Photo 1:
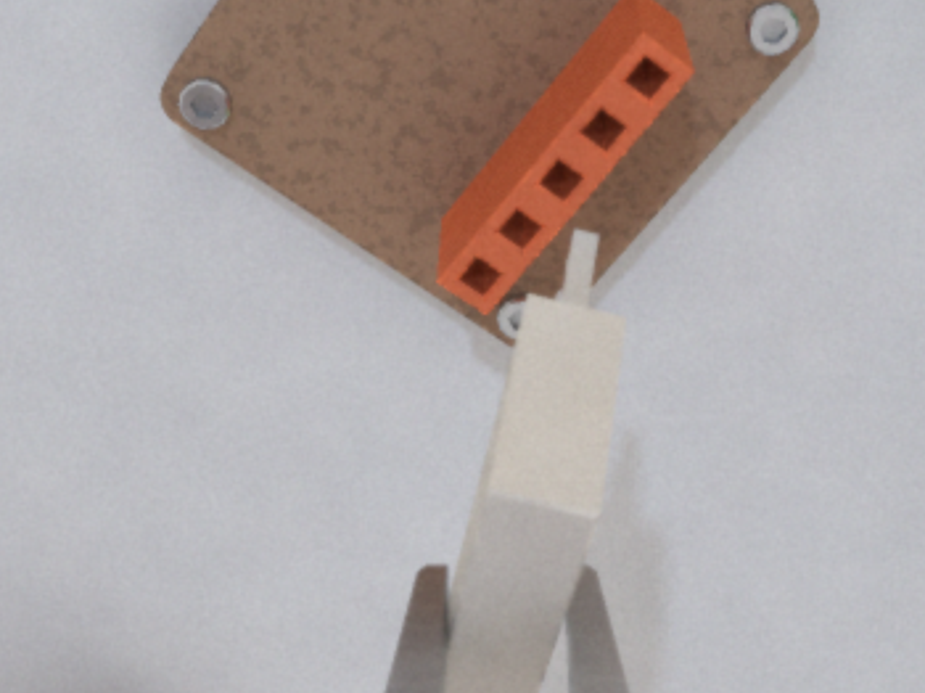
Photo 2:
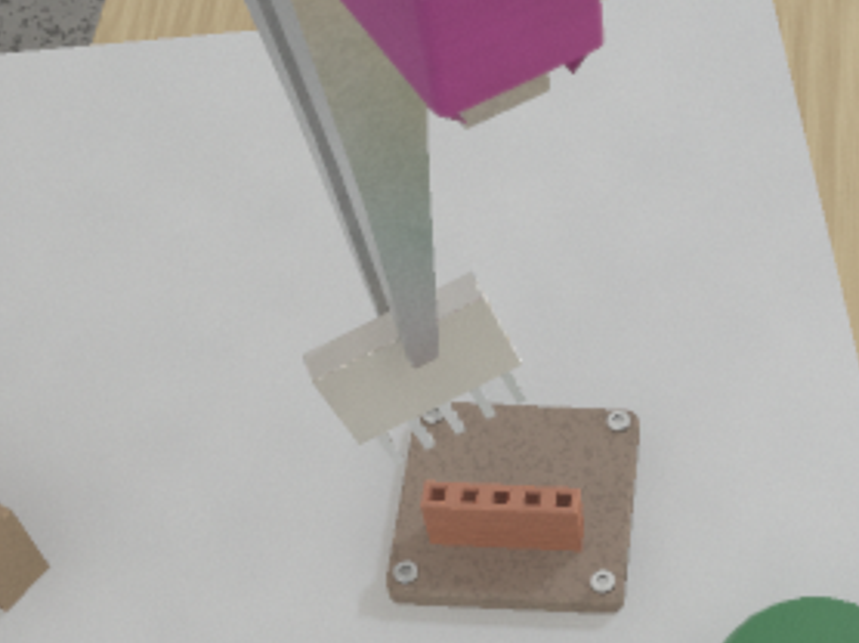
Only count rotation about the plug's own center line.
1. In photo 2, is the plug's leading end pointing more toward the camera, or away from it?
away
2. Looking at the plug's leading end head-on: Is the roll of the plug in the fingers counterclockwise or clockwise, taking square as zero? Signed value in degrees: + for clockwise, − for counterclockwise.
-11
